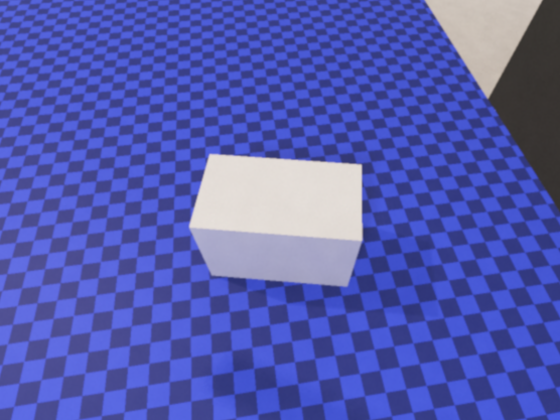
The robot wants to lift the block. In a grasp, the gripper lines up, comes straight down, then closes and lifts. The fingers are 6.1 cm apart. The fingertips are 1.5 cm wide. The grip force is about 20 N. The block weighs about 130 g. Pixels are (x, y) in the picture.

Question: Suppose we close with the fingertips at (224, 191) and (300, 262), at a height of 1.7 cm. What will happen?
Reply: A finger hits the block on the way in.
